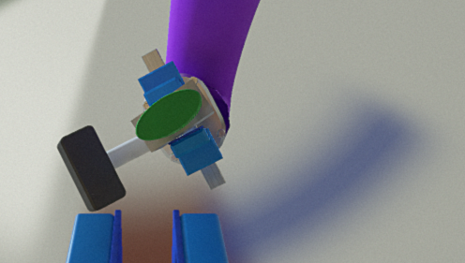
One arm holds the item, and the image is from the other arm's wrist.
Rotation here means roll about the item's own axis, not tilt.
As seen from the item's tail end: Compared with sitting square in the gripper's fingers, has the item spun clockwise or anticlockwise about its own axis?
Clockwise

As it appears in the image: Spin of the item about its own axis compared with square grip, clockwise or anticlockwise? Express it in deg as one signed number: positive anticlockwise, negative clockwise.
7

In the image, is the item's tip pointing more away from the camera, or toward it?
Toward

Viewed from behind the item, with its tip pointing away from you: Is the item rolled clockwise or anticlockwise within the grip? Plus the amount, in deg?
7 deg clockwise

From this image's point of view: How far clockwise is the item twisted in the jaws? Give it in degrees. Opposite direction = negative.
-7
